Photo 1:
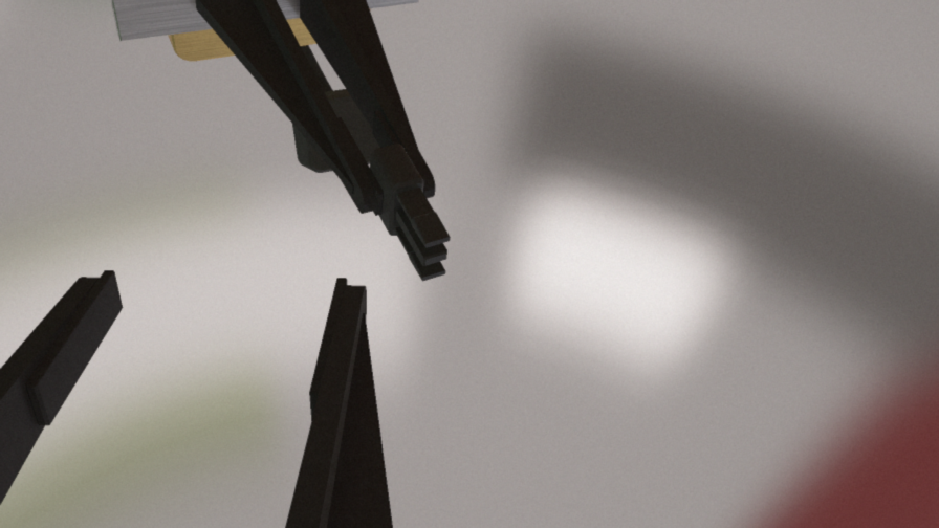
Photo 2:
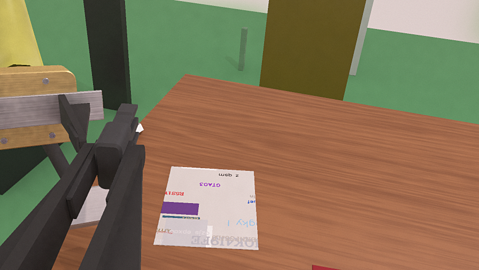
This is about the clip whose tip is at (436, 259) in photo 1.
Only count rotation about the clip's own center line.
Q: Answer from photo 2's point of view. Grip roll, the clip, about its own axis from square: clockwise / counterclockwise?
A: clockwise
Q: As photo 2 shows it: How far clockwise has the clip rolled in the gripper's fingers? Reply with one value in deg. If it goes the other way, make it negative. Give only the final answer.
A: 3
